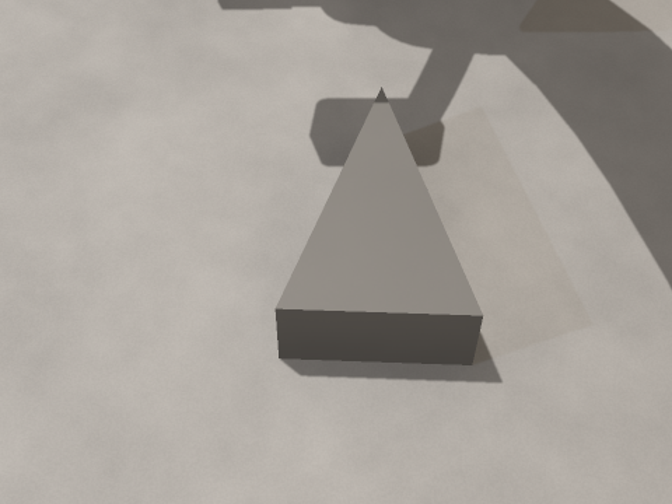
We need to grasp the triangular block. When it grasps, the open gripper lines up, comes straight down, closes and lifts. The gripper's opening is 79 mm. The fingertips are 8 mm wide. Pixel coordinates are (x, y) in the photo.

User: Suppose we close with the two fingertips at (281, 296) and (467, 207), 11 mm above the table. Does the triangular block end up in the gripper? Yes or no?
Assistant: Yes
